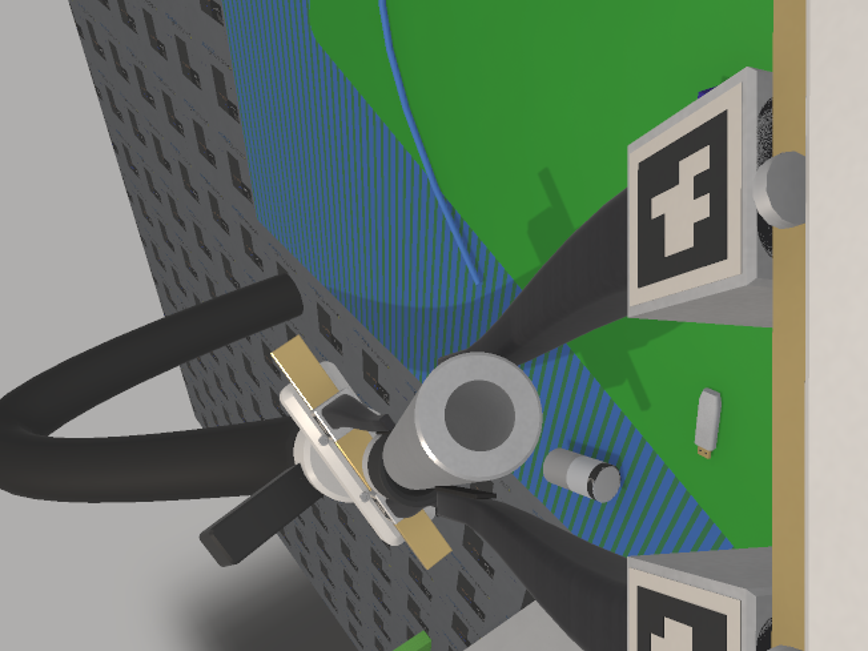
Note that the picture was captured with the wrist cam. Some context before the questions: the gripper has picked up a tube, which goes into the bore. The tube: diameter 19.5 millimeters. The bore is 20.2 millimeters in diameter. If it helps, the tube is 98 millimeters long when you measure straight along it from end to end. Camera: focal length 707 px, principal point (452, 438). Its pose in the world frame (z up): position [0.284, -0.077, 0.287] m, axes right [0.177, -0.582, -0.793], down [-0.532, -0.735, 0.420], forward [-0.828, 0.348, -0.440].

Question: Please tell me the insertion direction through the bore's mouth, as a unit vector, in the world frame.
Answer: [-0.84, 0.51, -0.18]
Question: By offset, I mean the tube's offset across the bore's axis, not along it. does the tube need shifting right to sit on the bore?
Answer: yes
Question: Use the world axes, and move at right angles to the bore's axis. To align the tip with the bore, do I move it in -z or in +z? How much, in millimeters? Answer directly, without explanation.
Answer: -z, 6.7 mm
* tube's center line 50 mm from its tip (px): (439, 441)
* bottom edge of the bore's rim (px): (418, 496)
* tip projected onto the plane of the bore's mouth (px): (389, 452)
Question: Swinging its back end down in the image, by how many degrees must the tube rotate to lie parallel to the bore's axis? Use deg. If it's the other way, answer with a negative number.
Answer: 5
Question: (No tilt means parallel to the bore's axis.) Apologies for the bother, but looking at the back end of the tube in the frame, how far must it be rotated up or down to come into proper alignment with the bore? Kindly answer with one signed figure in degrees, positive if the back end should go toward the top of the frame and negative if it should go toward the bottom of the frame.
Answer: -5°
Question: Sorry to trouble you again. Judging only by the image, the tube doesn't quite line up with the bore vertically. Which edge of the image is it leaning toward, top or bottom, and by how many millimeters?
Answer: Top, 4.9 mm
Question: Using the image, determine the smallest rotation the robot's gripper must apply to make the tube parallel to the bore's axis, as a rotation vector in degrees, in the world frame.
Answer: [5, 4, -8]
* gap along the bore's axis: 35.7 mm
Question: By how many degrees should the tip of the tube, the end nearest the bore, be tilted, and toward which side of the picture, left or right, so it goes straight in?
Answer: 9° to the left
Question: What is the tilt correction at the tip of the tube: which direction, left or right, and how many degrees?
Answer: Left, 9°
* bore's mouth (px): (418, 466)
